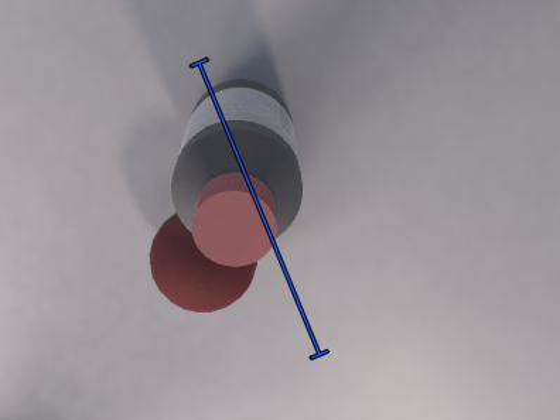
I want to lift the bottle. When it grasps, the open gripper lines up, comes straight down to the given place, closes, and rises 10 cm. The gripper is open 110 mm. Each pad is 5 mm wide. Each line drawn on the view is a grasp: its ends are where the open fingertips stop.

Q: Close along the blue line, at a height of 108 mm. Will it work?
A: No
